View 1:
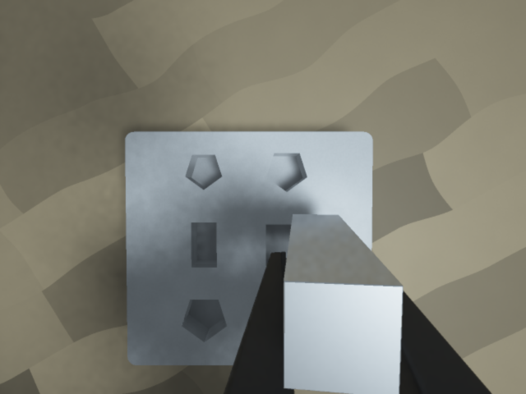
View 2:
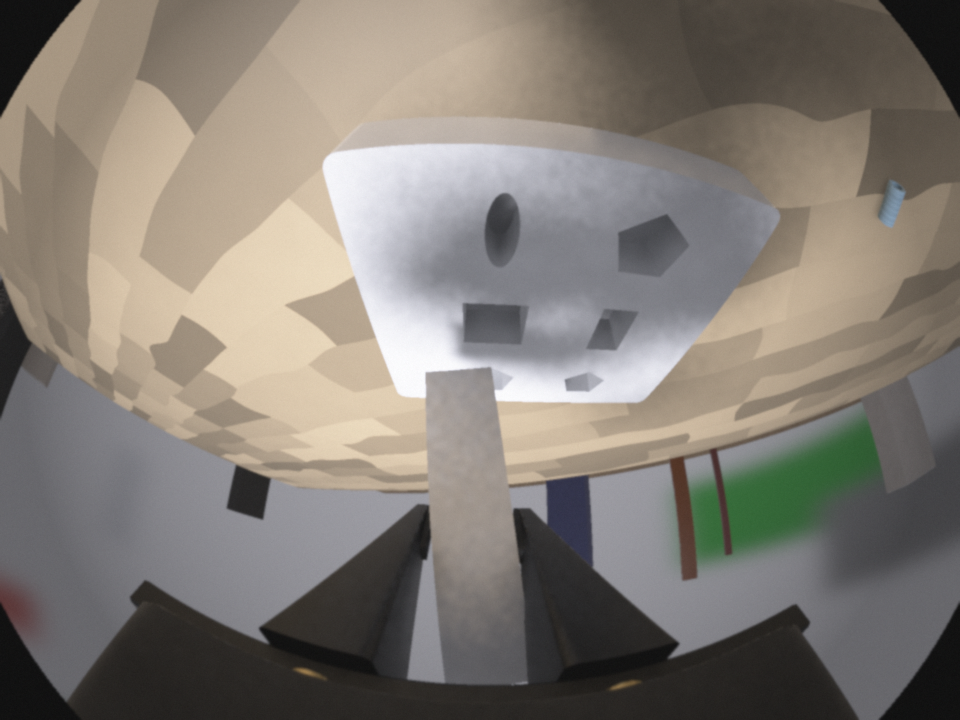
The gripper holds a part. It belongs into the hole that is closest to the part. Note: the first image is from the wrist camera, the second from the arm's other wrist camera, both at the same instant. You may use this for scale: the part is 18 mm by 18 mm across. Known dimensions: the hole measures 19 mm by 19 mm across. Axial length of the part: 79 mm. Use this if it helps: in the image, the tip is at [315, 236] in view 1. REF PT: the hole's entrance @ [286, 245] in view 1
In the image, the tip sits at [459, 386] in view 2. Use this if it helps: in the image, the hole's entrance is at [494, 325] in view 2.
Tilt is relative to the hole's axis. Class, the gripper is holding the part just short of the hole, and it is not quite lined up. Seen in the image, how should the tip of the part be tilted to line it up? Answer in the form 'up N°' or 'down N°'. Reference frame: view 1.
down 3.2°

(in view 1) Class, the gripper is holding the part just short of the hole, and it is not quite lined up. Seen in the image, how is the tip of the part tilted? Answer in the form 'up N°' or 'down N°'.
up 3.2°

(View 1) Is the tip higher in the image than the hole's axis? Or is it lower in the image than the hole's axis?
higher

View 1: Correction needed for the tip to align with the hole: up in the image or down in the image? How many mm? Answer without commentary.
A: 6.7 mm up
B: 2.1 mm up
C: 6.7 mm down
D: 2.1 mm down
C

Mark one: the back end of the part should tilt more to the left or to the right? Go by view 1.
right

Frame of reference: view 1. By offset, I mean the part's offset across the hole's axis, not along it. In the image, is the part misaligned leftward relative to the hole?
No

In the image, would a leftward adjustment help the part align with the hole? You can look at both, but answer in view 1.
Yes
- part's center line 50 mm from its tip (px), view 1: [325, 278]
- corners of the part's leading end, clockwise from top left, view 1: [292, 214], [338, 214], [337, 259], [292, 257]
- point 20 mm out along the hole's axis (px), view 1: [291, 254]
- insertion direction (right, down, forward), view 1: [0.00, -0.03, 1.00]
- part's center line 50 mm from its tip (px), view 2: [475, 565]
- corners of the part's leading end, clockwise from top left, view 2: [425, 371], [491, 366], [488, 399], [431, 403]
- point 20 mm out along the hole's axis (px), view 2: [493, 382]
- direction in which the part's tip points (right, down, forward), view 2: [-0.10, -0.80, 0.58]
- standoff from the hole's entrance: 18.0 mm
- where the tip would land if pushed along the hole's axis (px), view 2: [462, 337]
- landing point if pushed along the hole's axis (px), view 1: [307, 230]

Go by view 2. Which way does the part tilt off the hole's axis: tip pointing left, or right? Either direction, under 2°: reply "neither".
left

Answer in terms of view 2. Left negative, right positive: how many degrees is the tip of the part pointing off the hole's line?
-7.5°

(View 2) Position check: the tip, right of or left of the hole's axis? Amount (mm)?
left, 9.6 mm

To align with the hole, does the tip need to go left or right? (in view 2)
right

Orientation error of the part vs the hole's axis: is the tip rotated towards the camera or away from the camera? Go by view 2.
away

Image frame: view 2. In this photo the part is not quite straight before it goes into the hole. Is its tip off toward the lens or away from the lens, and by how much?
Away from the lens, 3.2°
